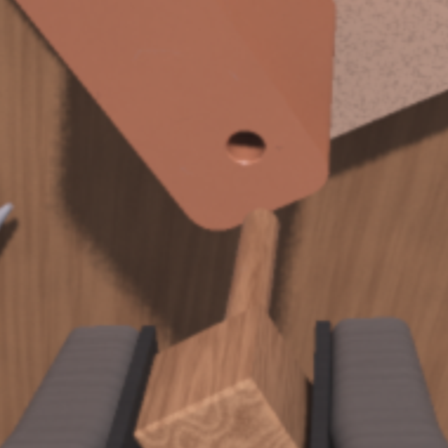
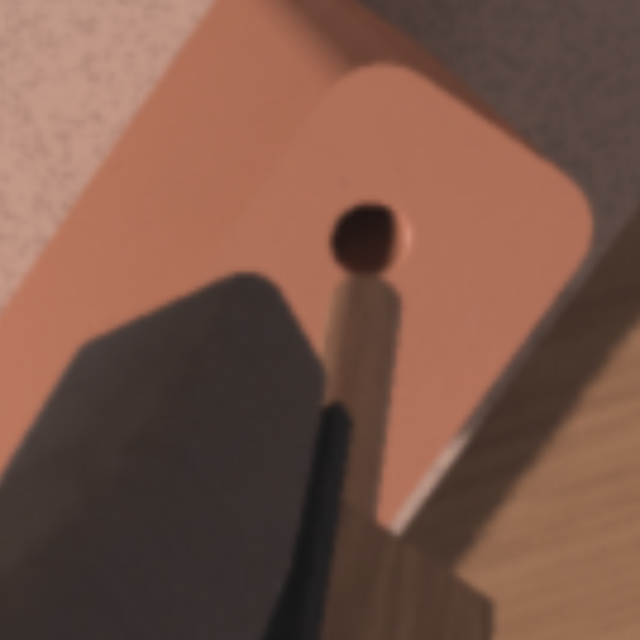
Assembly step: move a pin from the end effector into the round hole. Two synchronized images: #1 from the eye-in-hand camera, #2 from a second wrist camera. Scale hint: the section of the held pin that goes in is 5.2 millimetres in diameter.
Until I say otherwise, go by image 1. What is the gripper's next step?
Swing the pin's rear end 16° away from the camera, pivoting on its tip. Shift the pin 3.7 mm left and 4.4 mm away from the camera. Then push it straight in.
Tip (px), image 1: (260, 225)
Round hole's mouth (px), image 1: (245, 147)
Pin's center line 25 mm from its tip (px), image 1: (248, 305)
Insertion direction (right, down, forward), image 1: [0.03, -0.75, 0.66]
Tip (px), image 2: (365, 307)
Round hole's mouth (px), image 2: (370, 239)
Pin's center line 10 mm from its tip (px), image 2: (355, 367)
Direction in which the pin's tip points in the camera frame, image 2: [0.01, -0.54, 0.84]
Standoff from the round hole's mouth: 24.5 mm
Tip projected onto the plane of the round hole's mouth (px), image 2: (304, 217)
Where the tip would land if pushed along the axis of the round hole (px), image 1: (271, 127)
